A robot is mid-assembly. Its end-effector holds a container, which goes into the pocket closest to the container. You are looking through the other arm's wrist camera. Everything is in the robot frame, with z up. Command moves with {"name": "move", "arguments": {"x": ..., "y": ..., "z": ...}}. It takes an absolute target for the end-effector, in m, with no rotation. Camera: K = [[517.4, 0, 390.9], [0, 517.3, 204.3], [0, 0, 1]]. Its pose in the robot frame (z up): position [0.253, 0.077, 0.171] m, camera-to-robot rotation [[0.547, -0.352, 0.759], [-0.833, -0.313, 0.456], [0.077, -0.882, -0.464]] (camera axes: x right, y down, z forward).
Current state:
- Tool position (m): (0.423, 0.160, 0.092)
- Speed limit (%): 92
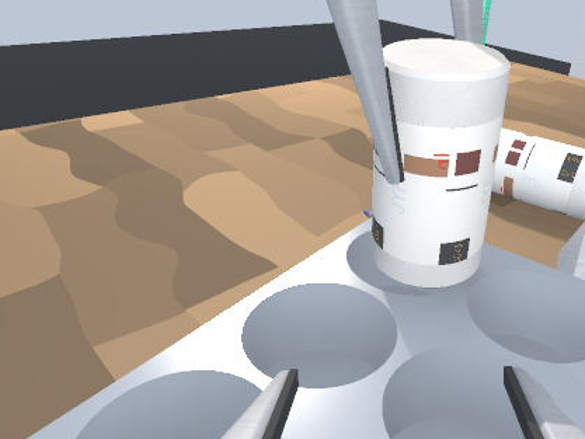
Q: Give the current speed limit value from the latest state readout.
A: 92%
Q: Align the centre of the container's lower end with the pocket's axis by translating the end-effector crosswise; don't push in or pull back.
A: {"name": "move", "arguments": {"x": 0.423, "y": 0.169, "z": 0.092}}
